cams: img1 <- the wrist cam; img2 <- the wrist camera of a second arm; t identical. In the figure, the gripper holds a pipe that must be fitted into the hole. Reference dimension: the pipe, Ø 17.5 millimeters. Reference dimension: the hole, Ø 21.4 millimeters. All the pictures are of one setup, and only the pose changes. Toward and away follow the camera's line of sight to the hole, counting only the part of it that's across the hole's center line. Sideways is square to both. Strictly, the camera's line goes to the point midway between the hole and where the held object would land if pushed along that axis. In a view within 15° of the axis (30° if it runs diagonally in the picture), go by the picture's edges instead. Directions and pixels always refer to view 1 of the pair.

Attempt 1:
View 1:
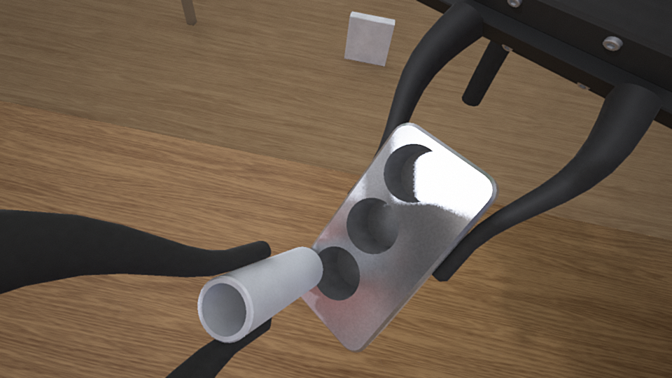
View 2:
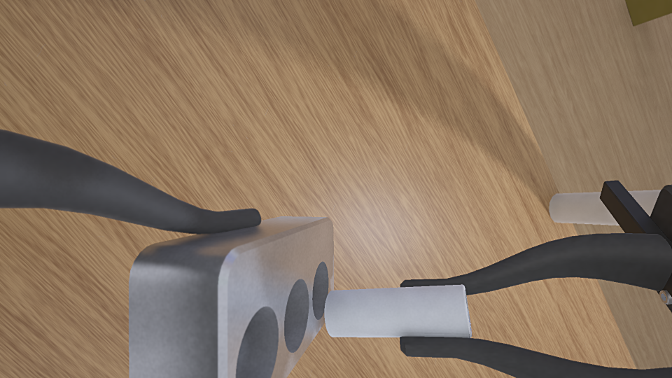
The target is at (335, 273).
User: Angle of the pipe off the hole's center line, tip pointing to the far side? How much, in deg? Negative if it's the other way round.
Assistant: 9
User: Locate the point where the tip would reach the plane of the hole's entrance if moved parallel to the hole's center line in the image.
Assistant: (306, 267)

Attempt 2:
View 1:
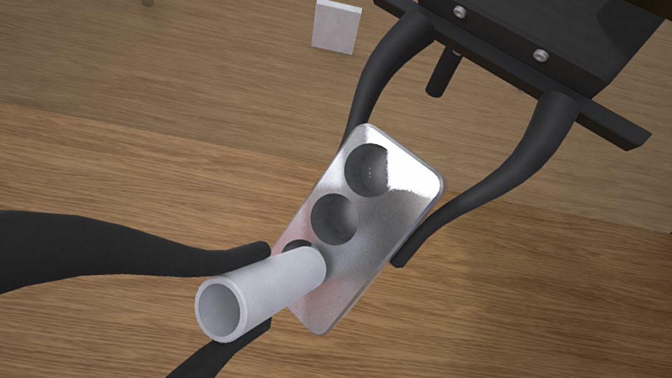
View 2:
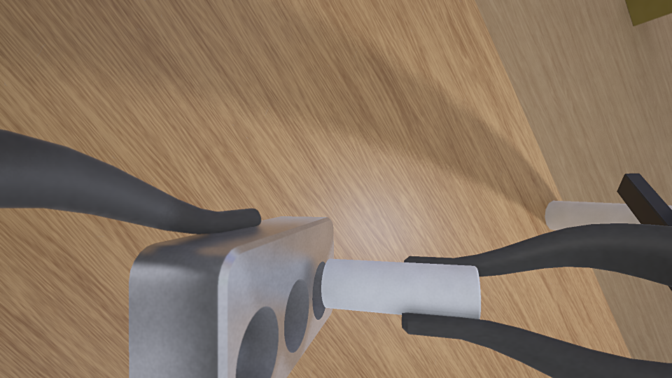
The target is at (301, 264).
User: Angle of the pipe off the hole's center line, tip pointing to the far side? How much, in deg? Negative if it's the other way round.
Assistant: 2
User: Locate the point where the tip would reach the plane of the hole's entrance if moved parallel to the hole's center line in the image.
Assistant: (310, 265)

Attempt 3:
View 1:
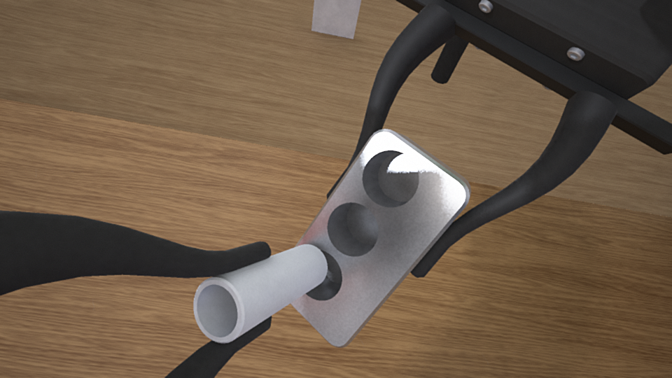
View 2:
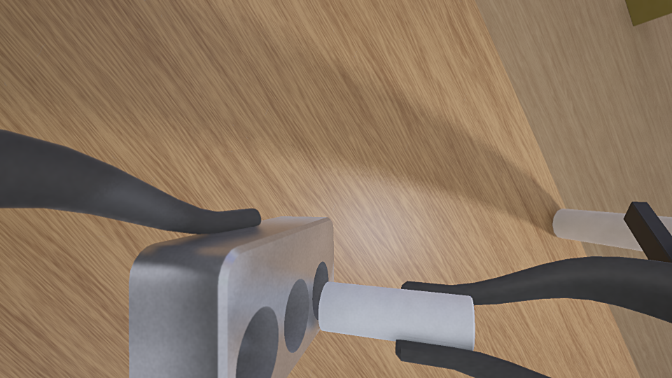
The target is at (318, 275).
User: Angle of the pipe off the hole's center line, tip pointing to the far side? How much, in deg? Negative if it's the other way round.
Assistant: 2
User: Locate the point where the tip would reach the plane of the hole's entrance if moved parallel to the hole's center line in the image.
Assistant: (310, 264)
